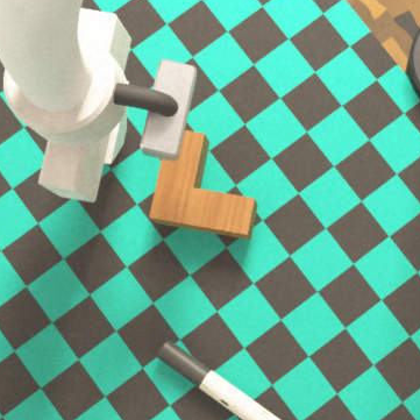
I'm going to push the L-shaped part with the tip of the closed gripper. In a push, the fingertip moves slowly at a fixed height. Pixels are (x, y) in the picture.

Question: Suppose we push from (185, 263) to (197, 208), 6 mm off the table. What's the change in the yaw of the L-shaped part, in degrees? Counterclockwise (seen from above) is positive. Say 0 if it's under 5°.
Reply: 0
